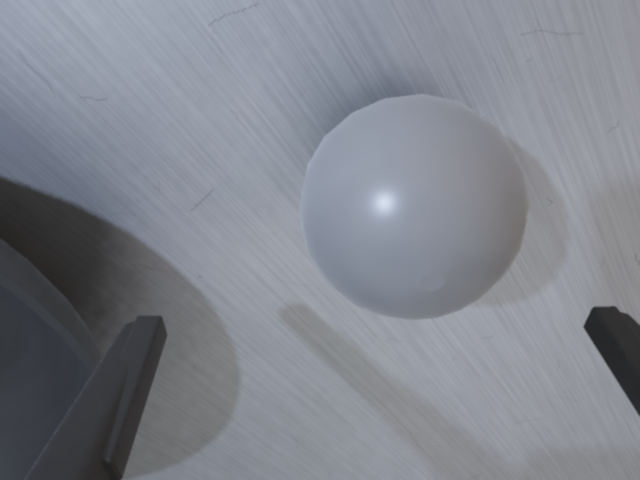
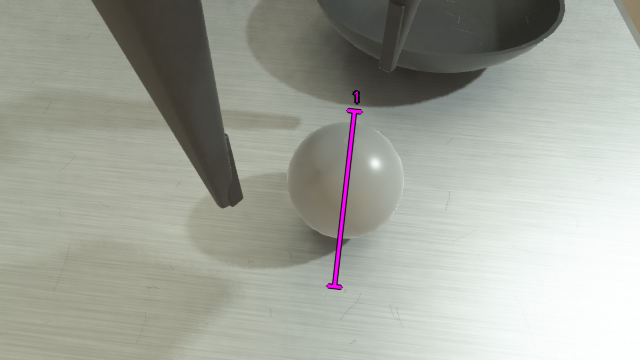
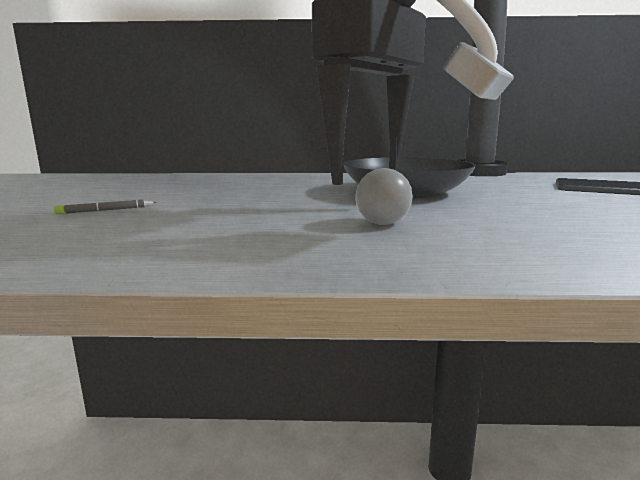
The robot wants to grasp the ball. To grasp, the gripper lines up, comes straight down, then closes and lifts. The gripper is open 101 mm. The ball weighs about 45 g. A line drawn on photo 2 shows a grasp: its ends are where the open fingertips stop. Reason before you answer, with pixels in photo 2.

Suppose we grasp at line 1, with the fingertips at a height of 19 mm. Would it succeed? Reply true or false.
Open fingertips: (334, 286) and (354, 111)
Way in: clear.
The fingers overlap it by 33 mm from their tips.
Width at the pads: 51 mm
Once gripped, the pads press on it head-on.
Weight: about 45 g
Center of mass: (344, 180), 1 mm horizontally from the middle of where it's gripped
The pads can hold that.
Answer: true
